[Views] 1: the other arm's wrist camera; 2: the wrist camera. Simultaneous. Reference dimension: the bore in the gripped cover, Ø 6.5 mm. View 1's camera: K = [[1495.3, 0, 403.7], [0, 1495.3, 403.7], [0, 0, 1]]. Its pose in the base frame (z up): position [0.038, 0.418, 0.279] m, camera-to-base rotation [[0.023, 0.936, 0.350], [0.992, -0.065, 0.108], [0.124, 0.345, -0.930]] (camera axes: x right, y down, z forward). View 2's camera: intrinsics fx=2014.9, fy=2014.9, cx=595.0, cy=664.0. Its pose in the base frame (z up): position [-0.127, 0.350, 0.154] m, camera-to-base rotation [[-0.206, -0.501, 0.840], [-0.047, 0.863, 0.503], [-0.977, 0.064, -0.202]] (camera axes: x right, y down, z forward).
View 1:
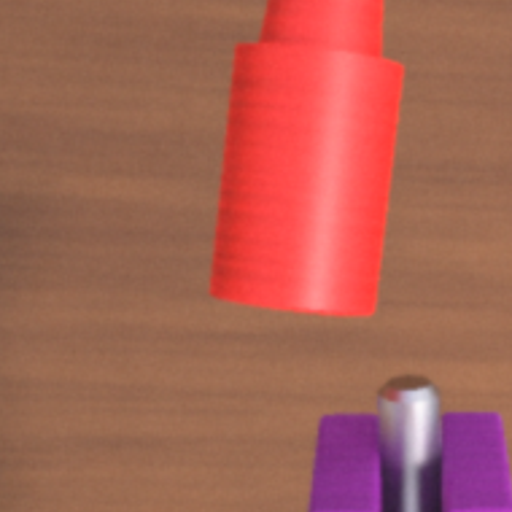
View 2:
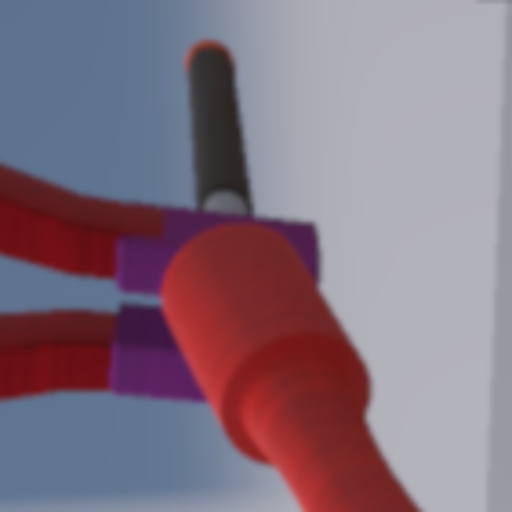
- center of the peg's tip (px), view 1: [408, 382]
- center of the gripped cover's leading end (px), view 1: [291, 304]
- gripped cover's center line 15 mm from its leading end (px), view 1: [310, 141]
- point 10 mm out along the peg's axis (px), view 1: [406, 282]
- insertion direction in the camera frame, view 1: [0.02, 0.93, 0.37]
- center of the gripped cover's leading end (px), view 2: [233, 287]
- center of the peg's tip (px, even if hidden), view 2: [239, 354]
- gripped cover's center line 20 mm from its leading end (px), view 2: [289, 387]
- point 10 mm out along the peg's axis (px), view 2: [242, 389]
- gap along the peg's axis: 9 mm
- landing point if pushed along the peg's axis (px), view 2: [230, 260]
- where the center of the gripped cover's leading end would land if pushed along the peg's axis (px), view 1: [296, 391]
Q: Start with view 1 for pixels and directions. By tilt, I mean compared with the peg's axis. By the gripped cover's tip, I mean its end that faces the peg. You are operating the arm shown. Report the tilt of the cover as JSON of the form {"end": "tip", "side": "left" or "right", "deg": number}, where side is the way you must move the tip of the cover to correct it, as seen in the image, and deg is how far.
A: {"end": "tip", "side": "right", "deg": 8.7}
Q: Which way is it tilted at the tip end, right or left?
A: left
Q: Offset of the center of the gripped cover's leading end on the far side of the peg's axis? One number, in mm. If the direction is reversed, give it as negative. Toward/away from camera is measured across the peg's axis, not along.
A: -1
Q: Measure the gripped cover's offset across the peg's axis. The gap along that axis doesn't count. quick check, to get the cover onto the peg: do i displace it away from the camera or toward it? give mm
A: away from the camera, 1 mm
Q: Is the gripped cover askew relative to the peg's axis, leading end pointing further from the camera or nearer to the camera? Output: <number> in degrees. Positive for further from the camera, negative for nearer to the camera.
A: -14.3
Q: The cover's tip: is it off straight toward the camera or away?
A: Toward, by 14.3°.
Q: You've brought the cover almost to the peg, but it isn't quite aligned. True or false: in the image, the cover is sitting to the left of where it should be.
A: True
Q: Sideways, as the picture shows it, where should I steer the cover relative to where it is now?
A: Further right
